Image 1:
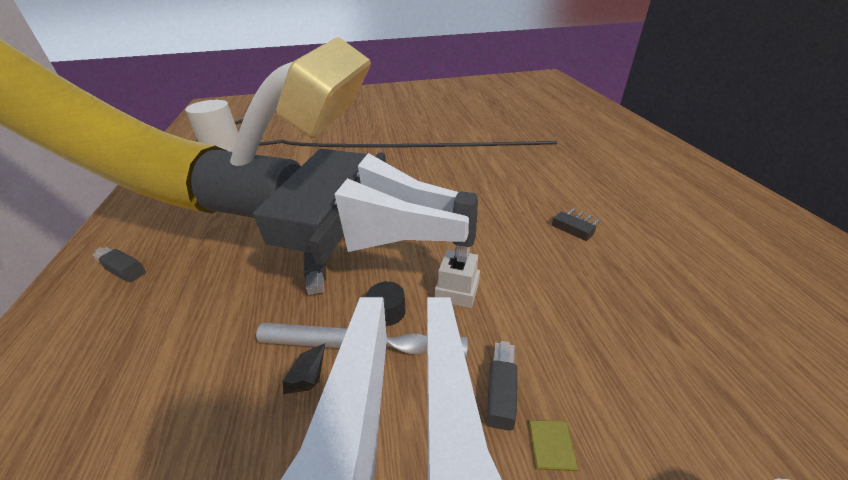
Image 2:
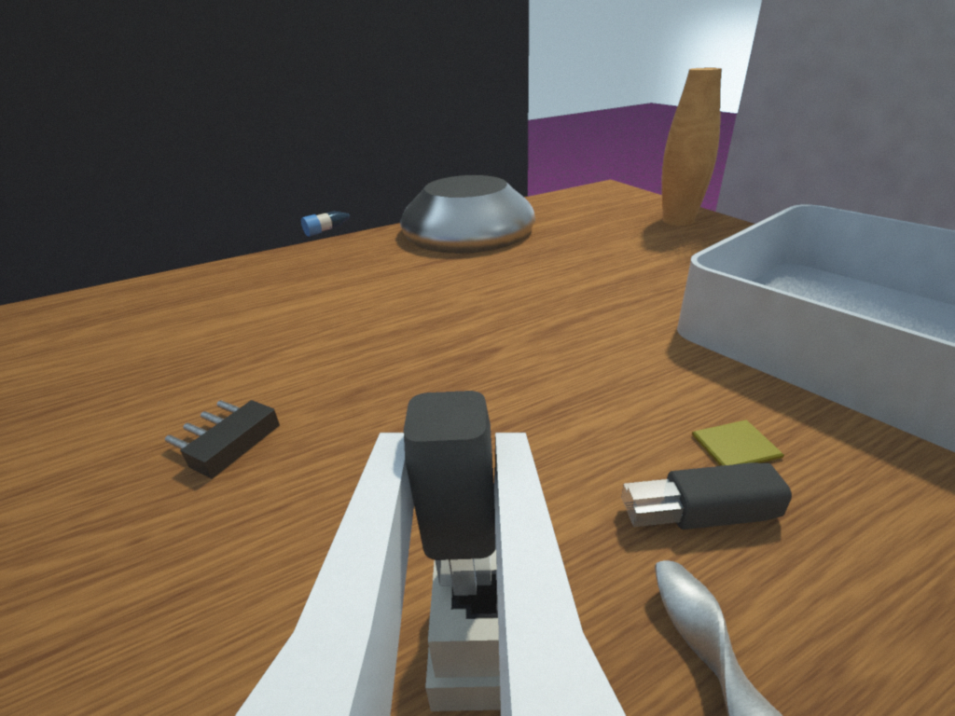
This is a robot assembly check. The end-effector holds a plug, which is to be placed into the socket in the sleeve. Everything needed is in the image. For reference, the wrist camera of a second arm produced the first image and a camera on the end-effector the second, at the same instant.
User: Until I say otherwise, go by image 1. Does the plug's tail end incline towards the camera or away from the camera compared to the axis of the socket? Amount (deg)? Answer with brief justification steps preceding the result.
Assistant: If it were straight, the plug would be seen about 49° from end-on
It's seen about 50° from end-on
Its tail end leans 50 - 49 = 1° away from the camera, so its bottom points towards the camera
=> Away, 1 degree
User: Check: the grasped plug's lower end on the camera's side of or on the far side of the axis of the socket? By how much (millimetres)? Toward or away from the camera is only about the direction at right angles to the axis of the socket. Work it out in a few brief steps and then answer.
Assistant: Image 1: bottom at (463, 256), socket at (458, 262)
Image 2: bottom at (465, 572), socket at (483, 588)
Let g be the gap along the axis, d the offset away from image 1's camera, and s the offset to the right in image 1
s ≈ 3.1 mm
In image 1 it looks 4.2 mm out along the axis: 0.75 g + 0.67 d - 0.01 s = 4.2
In image 2 it looks -3.7 mm across the axis (right is positive): -0.99 d - 0.13 s = -3.7
Solving: g = 2.7 mm, d = 3.3 mm
=> Far side, 3.3 mm
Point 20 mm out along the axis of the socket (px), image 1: (459, 240)
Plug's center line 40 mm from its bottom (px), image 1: (465, 208)
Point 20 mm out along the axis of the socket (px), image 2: (479, 532)
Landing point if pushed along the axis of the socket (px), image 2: (466, 579)
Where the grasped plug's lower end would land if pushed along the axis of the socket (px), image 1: (463, 259)
